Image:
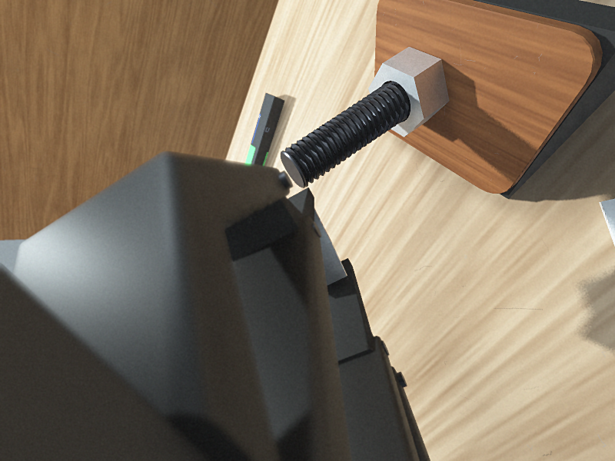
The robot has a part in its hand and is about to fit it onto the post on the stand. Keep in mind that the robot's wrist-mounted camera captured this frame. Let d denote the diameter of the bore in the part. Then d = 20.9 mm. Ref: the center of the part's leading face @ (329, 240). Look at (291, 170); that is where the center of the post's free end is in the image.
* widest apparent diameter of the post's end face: 41 px
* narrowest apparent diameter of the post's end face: 10 px
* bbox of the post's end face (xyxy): [280, 153, 303, 187]
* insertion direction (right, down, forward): [0.80, -0.58, 0.18]
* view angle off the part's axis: 88 degrees
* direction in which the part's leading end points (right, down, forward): [0.90, -0.43, -0.03]
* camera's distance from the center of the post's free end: 12.5 cm
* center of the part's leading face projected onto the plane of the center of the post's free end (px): (337, 234)

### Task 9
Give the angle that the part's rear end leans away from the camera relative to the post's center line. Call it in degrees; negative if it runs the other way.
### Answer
13

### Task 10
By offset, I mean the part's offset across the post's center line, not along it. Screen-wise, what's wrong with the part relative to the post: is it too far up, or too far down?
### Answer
It's too far down on the screen.

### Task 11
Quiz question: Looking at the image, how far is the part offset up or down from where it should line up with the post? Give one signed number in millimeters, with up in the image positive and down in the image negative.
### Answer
-35 mm

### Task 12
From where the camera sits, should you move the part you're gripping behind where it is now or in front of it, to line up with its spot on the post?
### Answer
Behind

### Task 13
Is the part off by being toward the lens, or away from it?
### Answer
Toward the lens, 3 mm.

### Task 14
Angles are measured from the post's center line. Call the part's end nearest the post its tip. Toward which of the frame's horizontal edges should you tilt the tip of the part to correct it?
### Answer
Toward the top edge

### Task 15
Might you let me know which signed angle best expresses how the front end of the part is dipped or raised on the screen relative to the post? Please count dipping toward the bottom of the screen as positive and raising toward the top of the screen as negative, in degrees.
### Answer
+9°
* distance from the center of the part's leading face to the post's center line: 36 mm
